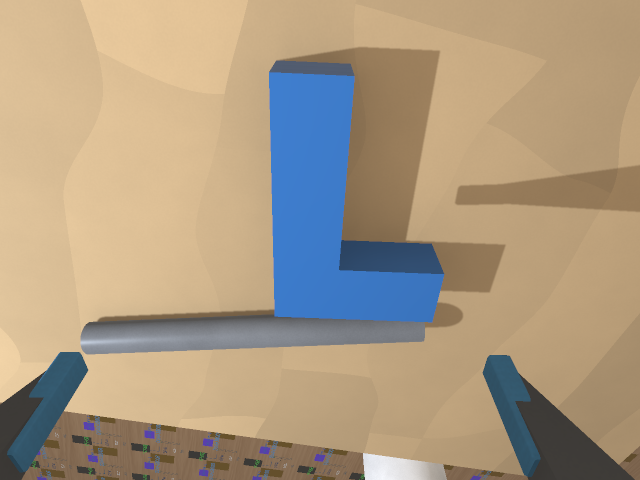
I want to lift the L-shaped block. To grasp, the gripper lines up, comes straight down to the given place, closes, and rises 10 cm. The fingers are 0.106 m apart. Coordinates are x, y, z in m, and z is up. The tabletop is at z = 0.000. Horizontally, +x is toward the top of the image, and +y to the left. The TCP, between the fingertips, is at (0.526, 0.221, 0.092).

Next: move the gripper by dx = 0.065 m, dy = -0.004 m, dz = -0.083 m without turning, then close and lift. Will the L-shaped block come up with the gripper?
No.

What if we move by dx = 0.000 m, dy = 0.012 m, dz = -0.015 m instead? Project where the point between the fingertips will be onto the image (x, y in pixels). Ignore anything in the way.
(247, 323)

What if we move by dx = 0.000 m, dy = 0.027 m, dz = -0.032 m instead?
(210, 285)
